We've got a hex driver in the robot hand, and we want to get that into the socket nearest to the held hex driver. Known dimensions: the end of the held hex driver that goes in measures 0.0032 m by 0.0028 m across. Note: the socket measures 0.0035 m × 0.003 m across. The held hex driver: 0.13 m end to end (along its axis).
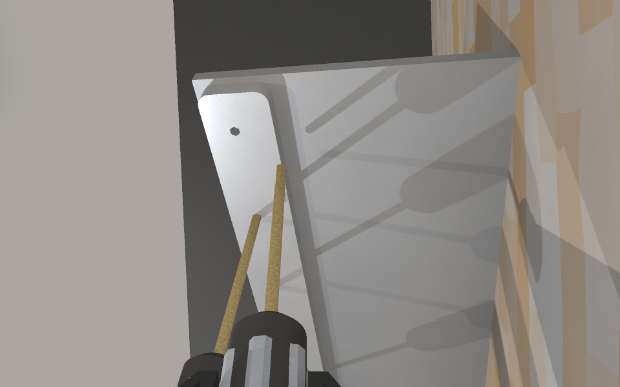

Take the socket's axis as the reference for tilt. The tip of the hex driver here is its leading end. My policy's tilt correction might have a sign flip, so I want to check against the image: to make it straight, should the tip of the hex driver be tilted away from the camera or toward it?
The tip should be tilted toward the camera.
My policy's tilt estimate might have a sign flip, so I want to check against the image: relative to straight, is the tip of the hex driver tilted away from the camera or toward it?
The tip is tilted away from the camera.
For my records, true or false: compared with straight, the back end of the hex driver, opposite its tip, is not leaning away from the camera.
True
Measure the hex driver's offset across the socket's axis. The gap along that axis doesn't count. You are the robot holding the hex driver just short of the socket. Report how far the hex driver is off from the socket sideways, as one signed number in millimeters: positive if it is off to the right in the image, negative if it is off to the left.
+17.5 mm
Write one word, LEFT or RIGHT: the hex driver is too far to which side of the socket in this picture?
RIGHT
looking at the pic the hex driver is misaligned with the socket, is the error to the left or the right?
to the right
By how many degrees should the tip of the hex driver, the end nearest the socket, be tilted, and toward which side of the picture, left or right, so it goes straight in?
5° to the right
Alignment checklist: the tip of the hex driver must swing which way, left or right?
right
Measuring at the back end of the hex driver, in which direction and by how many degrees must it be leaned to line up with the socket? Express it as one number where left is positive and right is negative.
+5°
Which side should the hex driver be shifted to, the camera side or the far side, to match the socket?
The camera side, 4.5 mm.
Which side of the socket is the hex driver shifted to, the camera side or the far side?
The far side, 4.5 mm.
